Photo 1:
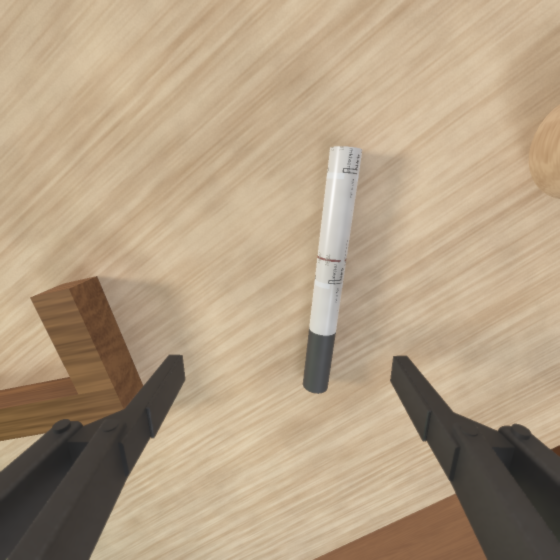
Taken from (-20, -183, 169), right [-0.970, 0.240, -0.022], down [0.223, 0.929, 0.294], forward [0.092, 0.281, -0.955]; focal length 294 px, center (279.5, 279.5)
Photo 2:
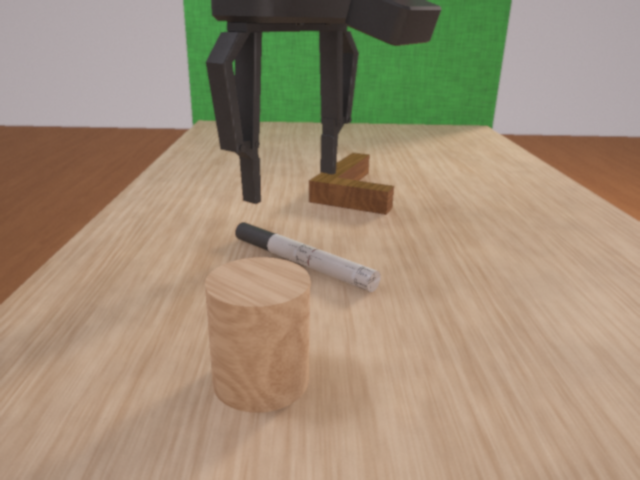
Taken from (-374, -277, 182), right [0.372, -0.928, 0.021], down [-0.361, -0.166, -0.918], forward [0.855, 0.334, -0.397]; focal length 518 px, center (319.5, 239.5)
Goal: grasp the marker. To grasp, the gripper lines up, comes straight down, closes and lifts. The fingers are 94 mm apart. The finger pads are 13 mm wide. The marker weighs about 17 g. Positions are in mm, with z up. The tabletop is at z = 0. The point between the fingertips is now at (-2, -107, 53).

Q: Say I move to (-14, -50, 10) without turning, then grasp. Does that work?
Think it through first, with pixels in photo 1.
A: Open fingertips: (253, 399) and (400, 400)
Their height above the table: 10 mm
Way in: clear.
Between the pads: nothing. They close 2 mm to the side of it.
Answer: No.
